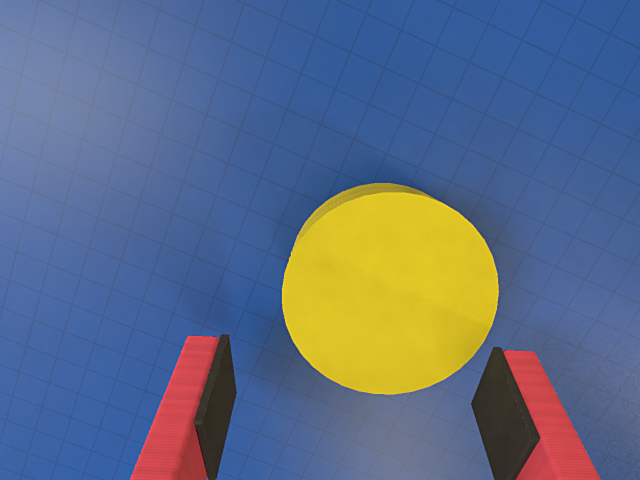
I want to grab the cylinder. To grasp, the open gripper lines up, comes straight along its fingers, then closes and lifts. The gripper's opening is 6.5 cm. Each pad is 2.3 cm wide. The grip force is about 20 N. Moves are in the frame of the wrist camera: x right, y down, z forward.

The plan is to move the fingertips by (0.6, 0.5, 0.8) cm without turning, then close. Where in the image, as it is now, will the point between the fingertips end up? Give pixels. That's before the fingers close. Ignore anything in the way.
(374, 377)

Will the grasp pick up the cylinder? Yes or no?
No

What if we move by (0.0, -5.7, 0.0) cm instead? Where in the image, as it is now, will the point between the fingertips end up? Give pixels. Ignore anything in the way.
(356, 152)

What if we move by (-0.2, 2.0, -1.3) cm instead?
(355, 475)
